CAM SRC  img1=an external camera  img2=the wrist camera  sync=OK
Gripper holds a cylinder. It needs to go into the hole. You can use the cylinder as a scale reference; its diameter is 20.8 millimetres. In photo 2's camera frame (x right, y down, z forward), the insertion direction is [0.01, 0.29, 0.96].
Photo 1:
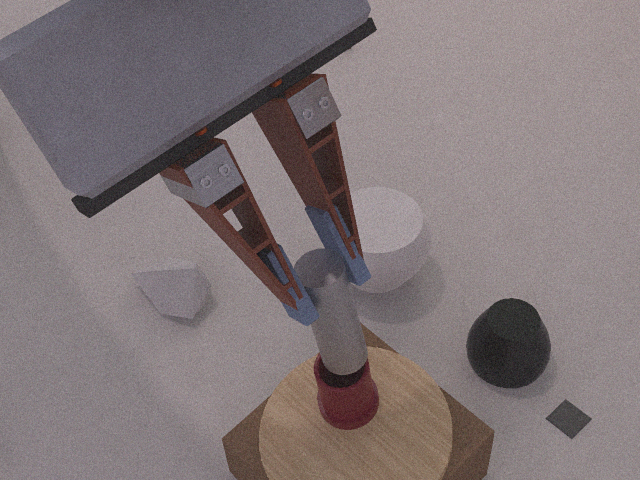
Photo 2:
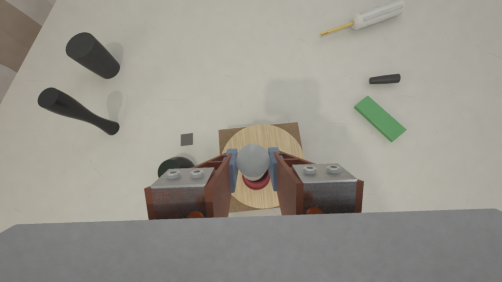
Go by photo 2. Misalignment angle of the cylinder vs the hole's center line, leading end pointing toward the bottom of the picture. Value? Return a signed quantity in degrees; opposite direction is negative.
-5.8
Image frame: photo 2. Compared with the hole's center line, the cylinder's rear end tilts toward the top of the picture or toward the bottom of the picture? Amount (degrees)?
5.8 degrees down
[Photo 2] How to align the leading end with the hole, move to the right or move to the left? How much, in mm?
3.0 mm right
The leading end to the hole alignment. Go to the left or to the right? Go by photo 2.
right
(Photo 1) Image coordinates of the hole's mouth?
[341, 366]
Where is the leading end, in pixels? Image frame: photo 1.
[345, 355]
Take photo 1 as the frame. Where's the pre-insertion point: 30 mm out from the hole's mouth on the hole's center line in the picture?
[333, 331]
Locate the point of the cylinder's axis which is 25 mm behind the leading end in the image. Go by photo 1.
[335, 322]
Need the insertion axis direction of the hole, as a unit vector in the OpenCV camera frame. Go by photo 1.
[0.13, 0.61, 0.78]
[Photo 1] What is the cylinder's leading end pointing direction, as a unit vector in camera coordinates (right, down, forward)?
[0.19, 0.66, 0.72]
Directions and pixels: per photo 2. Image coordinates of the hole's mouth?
[256, 170]
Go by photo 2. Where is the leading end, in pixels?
[253, 168]
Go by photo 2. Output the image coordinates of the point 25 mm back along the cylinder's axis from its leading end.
[253, 166]
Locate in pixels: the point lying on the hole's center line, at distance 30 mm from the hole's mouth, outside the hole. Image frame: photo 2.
[256, 163]
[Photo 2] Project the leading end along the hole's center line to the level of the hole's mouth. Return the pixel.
[253, 170]
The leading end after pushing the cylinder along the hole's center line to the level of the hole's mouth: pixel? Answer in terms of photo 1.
[346, 362]
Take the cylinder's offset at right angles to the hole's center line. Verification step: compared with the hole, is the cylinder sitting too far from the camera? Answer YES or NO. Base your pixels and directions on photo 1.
YES
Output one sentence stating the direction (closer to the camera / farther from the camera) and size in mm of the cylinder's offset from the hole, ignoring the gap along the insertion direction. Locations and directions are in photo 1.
The cylinder is 1.2 mm farther from the camera.
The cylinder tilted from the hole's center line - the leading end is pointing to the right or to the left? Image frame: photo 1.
right
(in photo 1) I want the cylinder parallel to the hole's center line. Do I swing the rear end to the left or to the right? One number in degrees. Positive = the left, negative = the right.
-3.0
